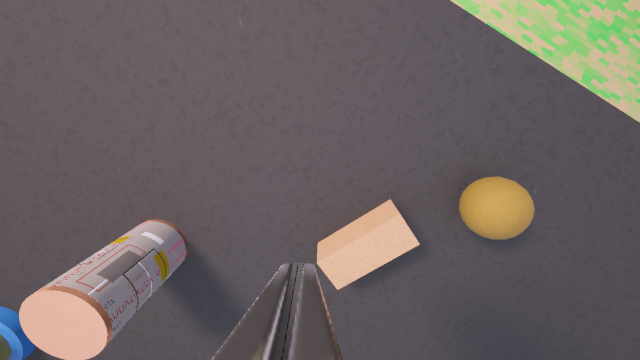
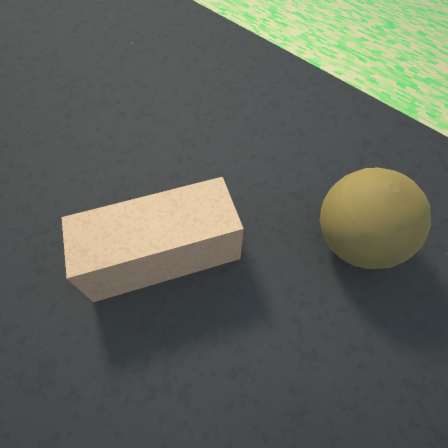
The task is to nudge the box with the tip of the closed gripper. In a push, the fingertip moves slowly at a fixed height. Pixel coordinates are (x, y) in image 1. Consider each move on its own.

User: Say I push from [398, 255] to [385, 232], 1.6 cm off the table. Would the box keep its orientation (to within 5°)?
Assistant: No.

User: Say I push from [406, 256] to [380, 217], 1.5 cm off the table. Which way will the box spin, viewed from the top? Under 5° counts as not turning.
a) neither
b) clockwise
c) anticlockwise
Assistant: c

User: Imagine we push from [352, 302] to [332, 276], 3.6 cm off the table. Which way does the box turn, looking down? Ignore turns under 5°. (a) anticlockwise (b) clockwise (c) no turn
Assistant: b

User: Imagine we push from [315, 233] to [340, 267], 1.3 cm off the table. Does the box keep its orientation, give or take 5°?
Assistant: No.

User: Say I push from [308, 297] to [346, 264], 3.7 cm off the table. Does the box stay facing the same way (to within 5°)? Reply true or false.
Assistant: true

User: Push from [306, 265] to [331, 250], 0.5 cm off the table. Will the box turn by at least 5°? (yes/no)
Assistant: no

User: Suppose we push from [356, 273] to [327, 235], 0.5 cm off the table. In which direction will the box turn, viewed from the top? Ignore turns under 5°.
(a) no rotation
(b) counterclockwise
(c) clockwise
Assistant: c

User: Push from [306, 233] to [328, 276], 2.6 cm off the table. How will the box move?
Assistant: It slides, and turns counterclockwise by about 30° (seen from above).

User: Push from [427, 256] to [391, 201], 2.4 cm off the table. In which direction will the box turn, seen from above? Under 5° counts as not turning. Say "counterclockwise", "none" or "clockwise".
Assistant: counterclockwise
